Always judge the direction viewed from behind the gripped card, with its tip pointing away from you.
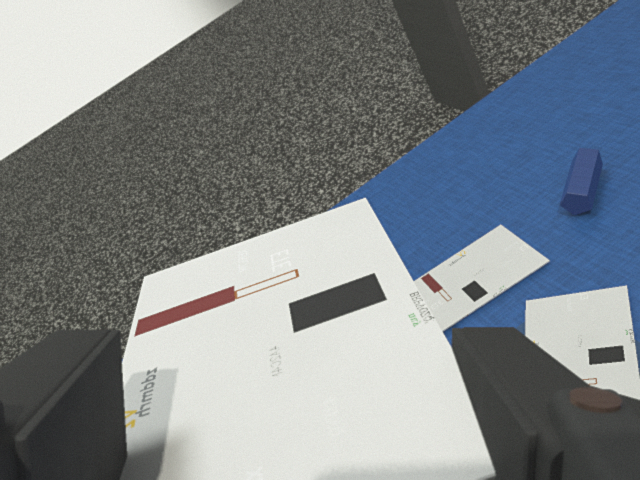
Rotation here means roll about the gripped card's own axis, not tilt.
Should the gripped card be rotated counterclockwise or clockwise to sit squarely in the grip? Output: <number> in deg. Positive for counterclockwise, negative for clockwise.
-18.6

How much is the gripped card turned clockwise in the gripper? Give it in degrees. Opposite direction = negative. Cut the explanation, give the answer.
-18.6
